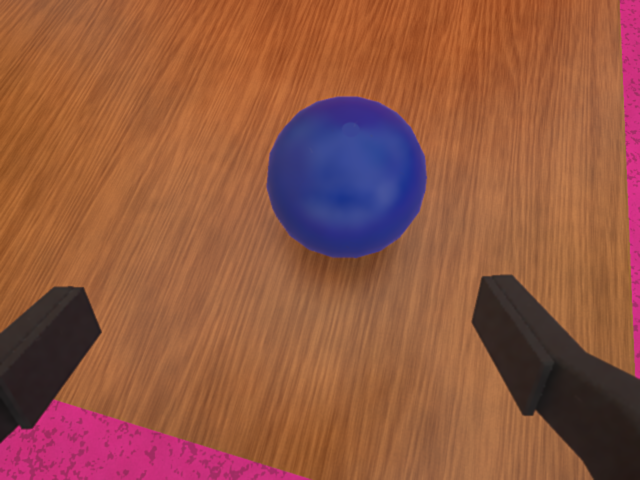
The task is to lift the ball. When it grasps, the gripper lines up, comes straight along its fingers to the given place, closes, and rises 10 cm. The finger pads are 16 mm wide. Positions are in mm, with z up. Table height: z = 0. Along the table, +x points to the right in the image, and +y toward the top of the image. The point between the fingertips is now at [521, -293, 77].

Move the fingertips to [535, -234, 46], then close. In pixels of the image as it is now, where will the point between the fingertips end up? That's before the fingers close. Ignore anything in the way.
[331, 177]

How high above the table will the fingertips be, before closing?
46 mm

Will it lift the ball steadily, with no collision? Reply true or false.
true

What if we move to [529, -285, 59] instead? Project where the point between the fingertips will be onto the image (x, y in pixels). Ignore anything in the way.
[314, 289]

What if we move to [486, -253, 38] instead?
[210, 226]

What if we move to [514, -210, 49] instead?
[280, 123]
